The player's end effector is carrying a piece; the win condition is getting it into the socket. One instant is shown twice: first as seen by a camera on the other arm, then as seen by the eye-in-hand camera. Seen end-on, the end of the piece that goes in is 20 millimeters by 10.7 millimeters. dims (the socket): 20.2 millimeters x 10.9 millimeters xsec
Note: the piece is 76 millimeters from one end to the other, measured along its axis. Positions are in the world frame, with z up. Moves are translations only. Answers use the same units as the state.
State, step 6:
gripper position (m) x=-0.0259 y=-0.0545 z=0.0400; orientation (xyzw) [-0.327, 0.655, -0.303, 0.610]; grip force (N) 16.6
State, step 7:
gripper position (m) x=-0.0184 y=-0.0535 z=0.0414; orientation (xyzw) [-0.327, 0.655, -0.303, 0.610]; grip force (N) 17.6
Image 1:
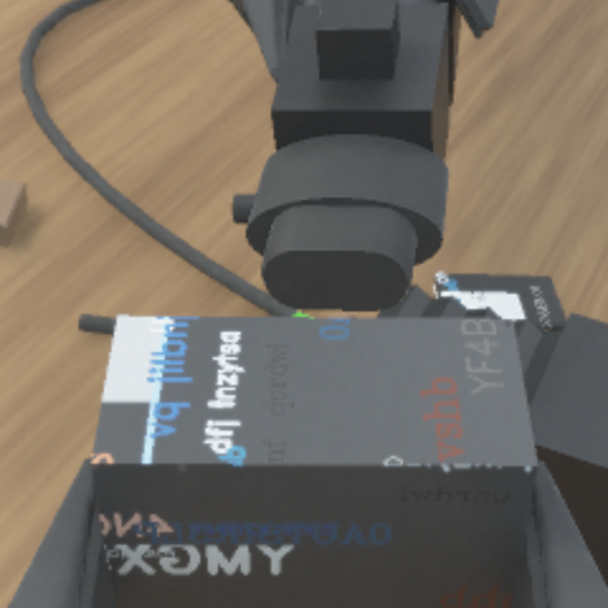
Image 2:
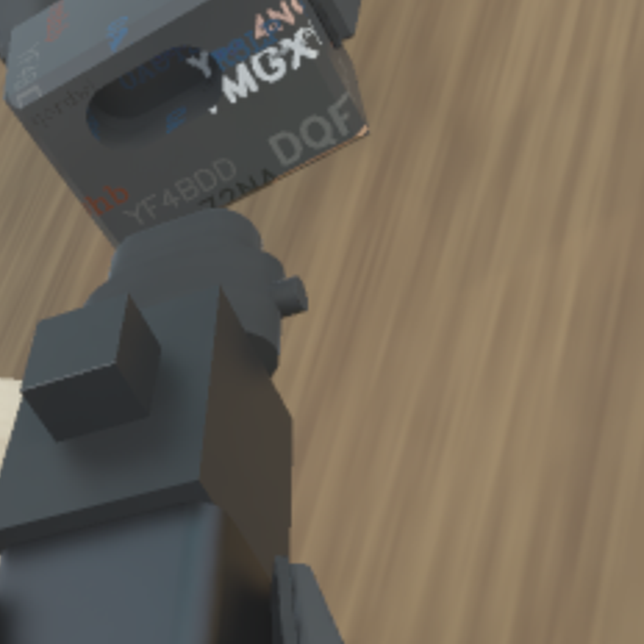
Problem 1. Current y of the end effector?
-0.0535
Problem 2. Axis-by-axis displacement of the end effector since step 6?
x=0.0075 y=0.0010 z=0.0014
